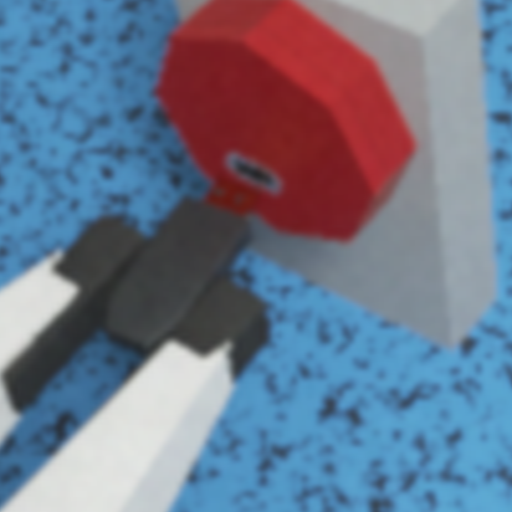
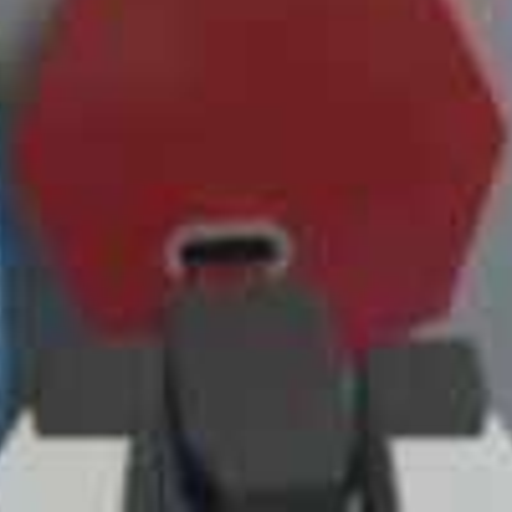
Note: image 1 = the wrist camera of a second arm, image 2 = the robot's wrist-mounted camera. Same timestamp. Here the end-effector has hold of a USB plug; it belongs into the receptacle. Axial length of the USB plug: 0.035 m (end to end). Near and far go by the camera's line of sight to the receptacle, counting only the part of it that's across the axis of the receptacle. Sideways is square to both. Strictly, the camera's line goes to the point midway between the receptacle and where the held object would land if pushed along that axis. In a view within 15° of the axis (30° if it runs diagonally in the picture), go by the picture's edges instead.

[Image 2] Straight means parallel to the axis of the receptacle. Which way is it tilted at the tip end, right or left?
left
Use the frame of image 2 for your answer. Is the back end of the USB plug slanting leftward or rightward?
It slants rightward.
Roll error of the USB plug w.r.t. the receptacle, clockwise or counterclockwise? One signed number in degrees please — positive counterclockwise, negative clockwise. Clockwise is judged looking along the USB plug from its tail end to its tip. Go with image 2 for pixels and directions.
-3
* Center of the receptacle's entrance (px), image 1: (253, 172)
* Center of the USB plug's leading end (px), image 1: (239, 186)
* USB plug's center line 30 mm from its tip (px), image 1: (144, 318)
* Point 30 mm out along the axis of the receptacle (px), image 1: (139, 294)
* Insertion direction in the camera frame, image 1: [0.54, -0.69, 0.48]
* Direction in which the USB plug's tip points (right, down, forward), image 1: [0.43, -0.74, 0.51]
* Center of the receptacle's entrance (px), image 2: (228, 253)
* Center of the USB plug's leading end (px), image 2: (225, 274)
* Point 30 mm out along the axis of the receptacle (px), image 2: (222, 441)
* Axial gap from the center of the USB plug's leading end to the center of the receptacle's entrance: 3.6 mm
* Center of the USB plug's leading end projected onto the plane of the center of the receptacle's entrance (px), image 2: (226, 255)
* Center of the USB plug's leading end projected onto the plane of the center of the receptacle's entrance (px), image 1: (252, 173)
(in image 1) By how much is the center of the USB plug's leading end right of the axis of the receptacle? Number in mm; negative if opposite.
0.0
